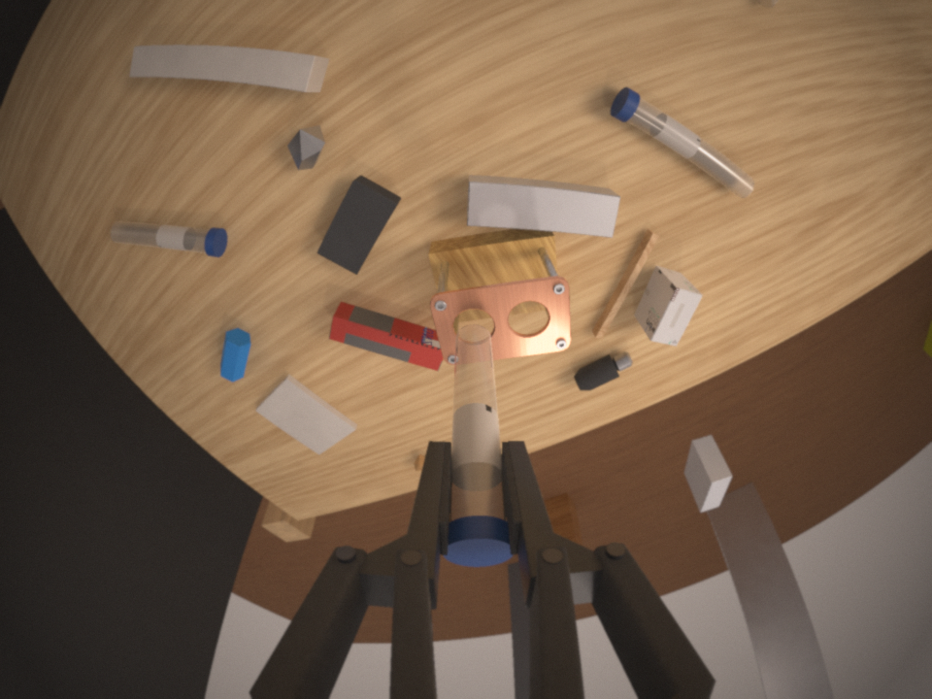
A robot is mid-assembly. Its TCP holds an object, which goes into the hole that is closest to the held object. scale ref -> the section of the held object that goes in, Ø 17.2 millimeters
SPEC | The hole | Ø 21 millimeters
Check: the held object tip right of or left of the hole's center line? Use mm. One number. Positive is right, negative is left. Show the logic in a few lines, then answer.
Tip at (473, 338), hole at (473, 327)
Gap along the axis ≈ 10.3 mm
Pushed straight in, it lands at (473, 326)
Its miss has a component of 0.6 px left
Scale that way ≈ 1.97 px/mm
Offset = 0.6 / 1.97 = 0.3 mm
So: -0.3
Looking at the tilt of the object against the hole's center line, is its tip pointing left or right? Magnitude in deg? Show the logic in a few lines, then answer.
Tip at (473, 338)
50 mm back along its center line: (475, 411)
If it were straight, that would be at (475, 411)
The difference has a component of 0.0 px right
At about 2.59 px/mm, that's 0.0 / 2.59 = 0.0 mm
Its back end leans asin(0.0 / 50) = 0° that way
So: 0°
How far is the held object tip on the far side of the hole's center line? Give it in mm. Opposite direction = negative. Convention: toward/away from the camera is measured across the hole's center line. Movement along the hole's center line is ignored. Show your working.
Tip at (473, 338), hole at (473, 327)
Gap along the axis ≈ 10.3 mm
Pushed straight in, it lands at (473, 326)
Its miss has a component of 0.8 px towards the camera
Scale that way ≈ 1.65 px/mm
Offset = 0.8 / 1.65 = 0.5 mm
So: -0.5
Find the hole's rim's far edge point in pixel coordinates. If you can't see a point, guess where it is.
(474, 344)
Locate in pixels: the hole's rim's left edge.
(453, 328)
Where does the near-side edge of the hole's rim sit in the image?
(473, 309)
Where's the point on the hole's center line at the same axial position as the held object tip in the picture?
(473, 339)
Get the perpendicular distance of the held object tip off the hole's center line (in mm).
0.5 mm
